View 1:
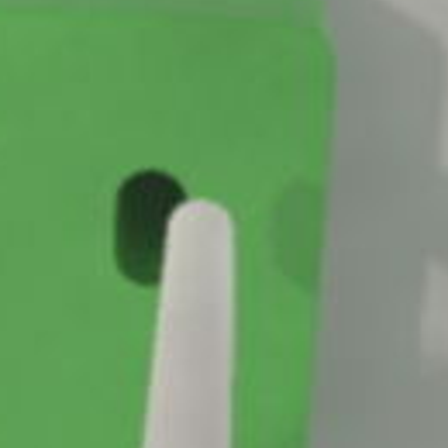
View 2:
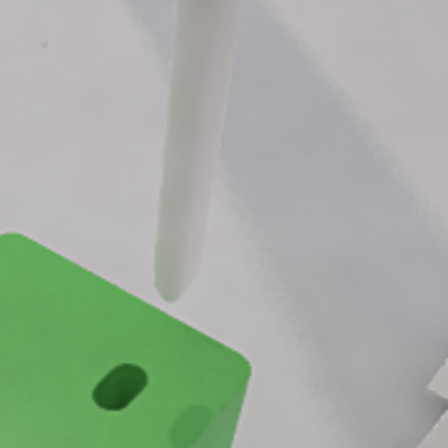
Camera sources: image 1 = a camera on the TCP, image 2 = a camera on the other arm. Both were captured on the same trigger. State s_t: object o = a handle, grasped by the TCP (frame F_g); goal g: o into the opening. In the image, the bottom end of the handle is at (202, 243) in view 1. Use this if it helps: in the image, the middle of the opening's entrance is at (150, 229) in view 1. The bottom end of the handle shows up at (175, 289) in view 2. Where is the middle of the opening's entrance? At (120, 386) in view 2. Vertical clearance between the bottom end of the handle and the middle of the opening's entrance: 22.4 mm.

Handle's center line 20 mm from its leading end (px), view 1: (196, 325)
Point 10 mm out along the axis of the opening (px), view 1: (147, 262)
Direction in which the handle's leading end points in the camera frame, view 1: [0.03, -0.47, 0.88]
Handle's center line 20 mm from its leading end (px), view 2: (187, 185)
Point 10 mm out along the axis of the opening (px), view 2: (123, 349)
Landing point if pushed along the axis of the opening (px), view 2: (162, 379)
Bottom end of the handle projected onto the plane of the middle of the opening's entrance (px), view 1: (204, 170)
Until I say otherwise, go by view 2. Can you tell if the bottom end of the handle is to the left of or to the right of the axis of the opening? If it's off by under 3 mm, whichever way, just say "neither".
Right
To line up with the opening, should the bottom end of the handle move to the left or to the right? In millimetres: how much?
7.5 mm left
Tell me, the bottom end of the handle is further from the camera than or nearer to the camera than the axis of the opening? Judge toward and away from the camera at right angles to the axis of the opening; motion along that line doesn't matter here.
Further
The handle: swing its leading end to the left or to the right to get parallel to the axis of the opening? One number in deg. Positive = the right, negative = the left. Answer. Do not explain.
-1
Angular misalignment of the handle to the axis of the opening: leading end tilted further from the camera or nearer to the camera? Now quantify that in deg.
0°
